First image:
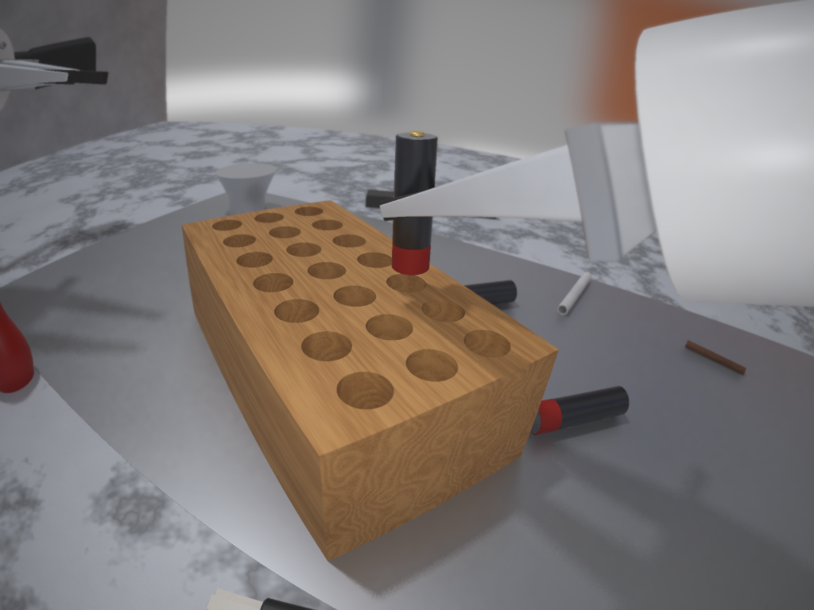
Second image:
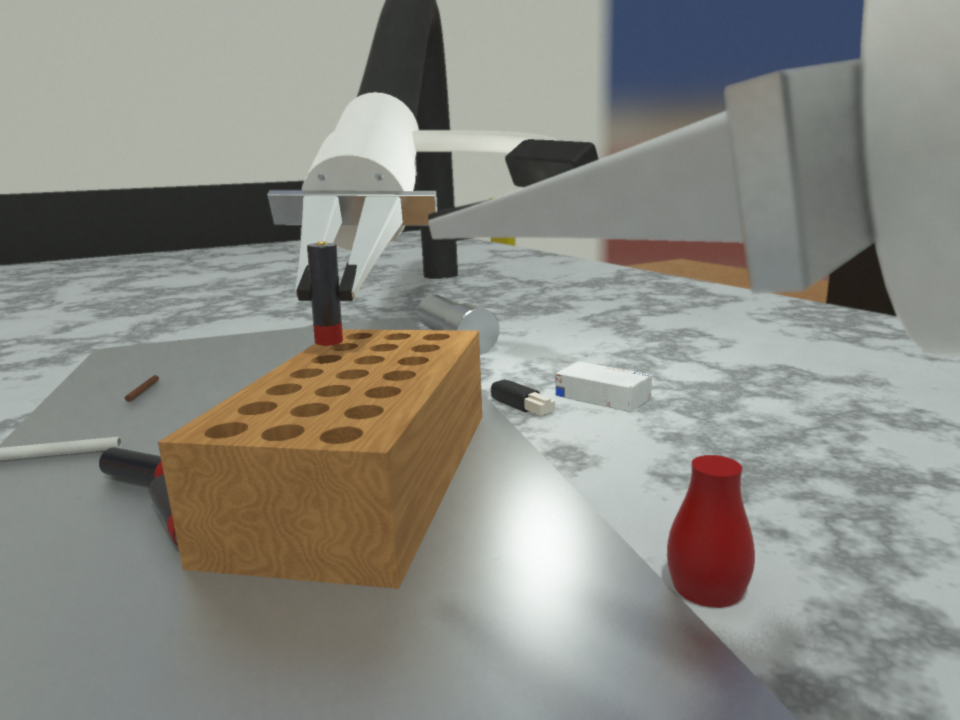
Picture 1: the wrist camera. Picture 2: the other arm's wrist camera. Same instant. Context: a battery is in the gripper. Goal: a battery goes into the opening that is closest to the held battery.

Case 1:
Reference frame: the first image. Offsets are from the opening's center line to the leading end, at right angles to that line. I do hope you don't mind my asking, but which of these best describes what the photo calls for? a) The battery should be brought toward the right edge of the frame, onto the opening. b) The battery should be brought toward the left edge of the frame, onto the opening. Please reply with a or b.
b
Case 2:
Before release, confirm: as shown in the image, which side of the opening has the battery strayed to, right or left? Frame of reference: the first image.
Right
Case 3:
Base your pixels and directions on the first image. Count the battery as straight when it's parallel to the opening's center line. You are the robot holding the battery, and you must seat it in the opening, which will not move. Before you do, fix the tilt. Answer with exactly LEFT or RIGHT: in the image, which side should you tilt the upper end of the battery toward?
RIGHT
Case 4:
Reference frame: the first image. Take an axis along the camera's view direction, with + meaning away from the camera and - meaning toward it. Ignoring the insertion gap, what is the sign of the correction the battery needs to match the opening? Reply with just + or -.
+
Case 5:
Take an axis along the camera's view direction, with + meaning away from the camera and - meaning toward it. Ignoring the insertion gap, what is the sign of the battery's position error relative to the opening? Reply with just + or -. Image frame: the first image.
-
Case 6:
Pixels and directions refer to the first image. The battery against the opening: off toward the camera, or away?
toward the camera
